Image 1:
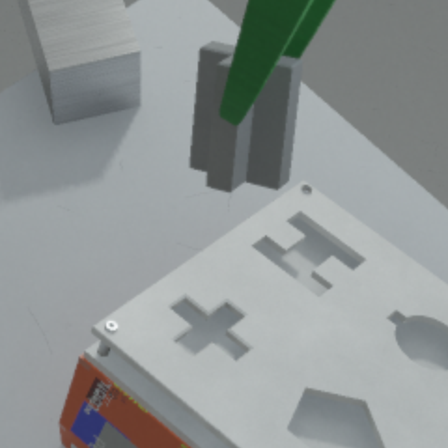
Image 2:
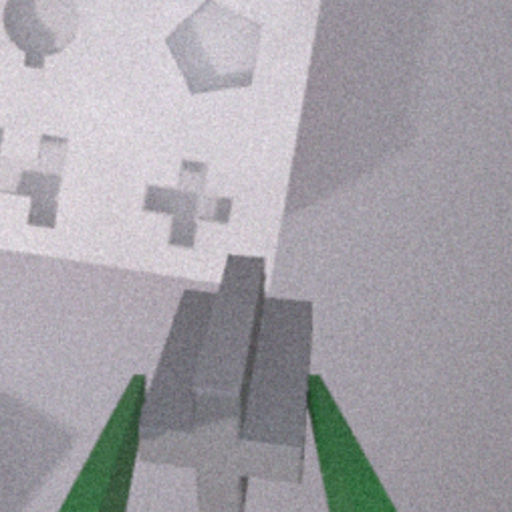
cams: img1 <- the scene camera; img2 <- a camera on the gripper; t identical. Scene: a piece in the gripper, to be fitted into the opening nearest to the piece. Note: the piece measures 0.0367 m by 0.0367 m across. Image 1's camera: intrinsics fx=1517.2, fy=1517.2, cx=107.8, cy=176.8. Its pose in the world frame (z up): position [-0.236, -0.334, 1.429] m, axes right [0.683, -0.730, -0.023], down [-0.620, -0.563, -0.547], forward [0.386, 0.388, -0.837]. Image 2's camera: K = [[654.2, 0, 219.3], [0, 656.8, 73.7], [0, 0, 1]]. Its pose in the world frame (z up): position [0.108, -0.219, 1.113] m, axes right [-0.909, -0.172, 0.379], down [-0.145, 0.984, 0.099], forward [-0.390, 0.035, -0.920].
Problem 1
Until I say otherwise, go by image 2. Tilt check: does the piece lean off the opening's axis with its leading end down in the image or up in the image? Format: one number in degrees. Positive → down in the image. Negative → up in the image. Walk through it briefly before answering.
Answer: Leading end at (247, 308)
30 mm back along its center line: (231, 391)
If it were straight, that would be at (258, 358)
The difference has a component of 36.3 px down in the image
At about 4.06 px/mm, that's 36.3 / 4.06 = 8.9 mm
Its tail end leans asin(8.9 / 30) = 17° that way, so its leading end points up in the image
Final answer: -17
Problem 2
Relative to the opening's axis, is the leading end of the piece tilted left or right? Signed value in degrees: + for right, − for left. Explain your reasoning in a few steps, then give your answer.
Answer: Leading end at (247, 308)
30 mm back along its center line: (231, 391)
If it were straight, that would be at (258, 358)
The difference has a component of 26.2 px left
At about 4.12 px/mm, that's 26.2 / 4.12 = 6.4 mm
Its tail end leans asin(6.4 / 30) = 12° that way, so its leading end points right
Final answer: +12
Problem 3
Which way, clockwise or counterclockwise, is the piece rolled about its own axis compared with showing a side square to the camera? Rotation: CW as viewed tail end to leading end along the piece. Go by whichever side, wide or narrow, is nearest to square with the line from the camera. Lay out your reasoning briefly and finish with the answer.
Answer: Across its leading end, its midline runs from (187, 302) to (309, 314)
Square to the camera, that would run from (188, 294) to (308, 323)
So it's rolled about 10° counterclockwise
Final answer: counterclockwise
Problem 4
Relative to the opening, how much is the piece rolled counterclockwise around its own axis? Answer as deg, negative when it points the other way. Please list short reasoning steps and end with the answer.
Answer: Across its leading end, its midline runs from (187, 302) to (309, 314)
Matched to the opening, that would run from (188, 293) to (308, 323)
So it's rolled about 10° counterclockwise
Final answer: +10
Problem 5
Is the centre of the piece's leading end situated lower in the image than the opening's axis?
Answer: yes
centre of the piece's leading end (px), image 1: (238, 175)
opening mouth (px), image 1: (210, 327)
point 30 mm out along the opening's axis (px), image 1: (229, 278)
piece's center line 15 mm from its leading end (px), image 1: (242, 138)
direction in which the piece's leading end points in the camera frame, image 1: [-0.06, 0.93, 0.37]
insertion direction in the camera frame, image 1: [-0.22, 0.73, 0.65]
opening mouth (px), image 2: (188, 204)
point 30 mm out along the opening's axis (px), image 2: (188, 223)
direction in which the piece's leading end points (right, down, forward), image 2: [0.18, -0.34, 0.92]
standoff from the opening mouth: 95.1 mm
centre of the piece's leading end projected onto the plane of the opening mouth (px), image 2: (229, 220)
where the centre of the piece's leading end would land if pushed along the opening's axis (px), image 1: (176, 341)
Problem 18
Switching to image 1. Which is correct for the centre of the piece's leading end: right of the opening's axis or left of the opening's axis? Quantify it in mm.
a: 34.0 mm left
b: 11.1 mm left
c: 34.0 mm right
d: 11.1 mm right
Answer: b
